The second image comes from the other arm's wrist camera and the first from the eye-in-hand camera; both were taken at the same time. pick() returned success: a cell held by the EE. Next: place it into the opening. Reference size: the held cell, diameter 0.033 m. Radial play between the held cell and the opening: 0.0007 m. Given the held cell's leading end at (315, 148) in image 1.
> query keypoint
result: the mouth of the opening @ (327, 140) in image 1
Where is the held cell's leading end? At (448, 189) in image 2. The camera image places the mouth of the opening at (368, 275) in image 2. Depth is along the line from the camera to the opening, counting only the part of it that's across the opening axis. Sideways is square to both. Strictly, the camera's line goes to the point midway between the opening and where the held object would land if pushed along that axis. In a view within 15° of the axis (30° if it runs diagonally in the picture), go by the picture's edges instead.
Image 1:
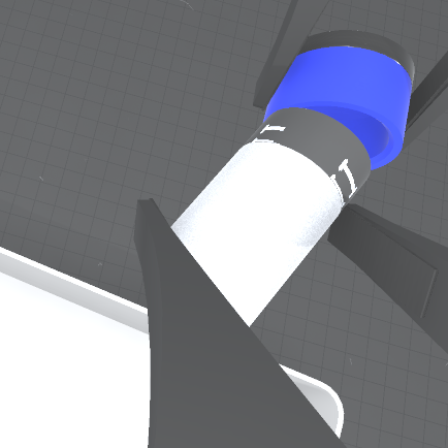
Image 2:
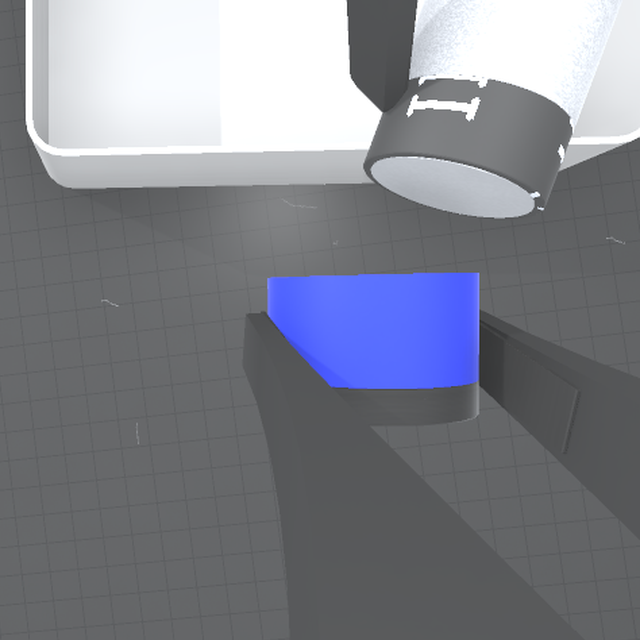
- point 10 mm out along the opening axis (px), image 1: (322, 165)
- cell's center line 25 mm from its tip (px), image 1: (266, 206)
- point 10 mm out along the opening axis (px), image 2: (368, 228)
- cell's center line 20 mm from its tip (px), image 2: (485, 92)
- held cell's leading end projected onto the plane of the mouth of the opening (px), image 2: (448, 273)
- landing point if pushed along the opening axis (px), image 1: (324, 105)
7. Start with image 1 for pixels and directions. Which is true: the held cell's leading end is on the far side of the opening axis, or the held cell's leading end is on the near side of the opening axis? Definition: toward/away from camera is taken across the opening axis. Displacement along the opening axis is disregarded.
near side
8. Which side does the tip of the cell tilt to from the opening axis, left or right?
right
